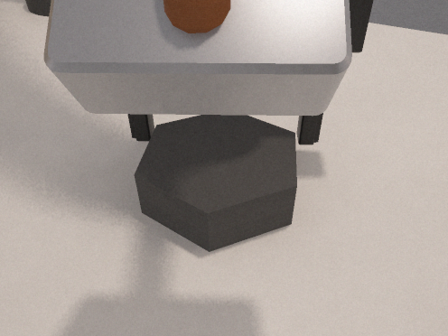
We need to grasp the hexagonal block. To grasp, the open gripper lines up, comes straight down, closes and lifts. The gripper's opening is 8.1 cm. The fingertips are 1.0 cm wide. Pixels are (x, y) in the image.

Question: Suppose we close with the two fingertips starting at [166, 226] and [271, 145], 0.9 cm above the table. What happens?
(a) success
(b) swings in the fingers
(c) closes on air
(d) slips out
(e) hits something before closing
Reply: a
